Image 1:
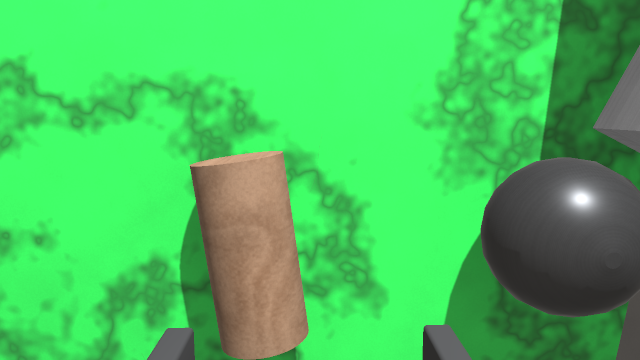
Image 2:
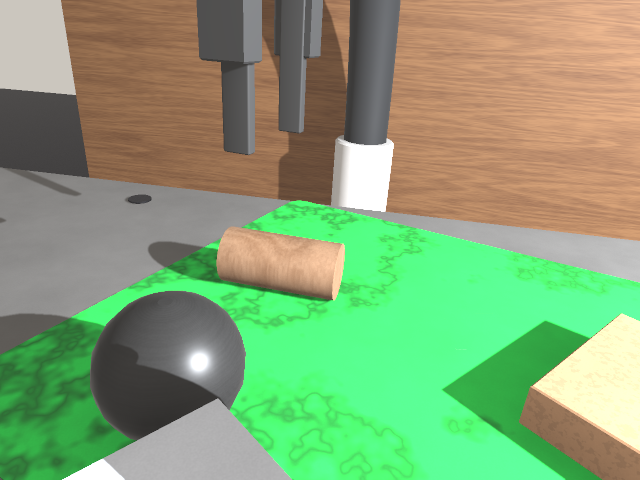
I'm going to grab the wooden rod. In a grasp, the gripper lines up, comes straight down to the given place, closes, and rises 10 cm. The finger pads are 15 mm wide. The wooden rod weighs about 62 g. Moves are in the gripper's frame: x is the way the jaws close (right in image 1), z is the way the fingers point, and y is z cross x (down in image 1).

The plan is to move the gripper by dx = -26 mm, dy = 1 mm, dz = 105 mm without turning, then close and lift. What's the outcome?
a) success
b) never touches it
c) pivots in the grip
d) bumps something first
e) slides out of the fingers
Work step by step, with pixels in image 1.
Open fingertips: [193, 243] and [314, 242]
Their height above the table: 8 mm
Way in: clear.
The fingers overlap it by 33 mm from their tips.
Width at the pads: 41 mm
Once gripped, the pads press on it about 5° from head-on.
Weight: about 62 g
Center of mass: [251, 249], 1 mm horizontally from the middle of where it's gripped
The pads can hold that.
Answer: a

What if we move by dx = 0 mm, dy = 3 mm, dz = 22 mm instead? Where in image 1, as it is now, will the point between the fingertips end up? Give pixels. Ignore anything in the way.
[309, 324]

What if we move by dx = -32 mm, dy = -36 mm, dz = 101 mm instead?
[237, 164]

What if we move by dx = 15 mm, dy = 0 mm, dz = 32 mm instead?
[357, 301]
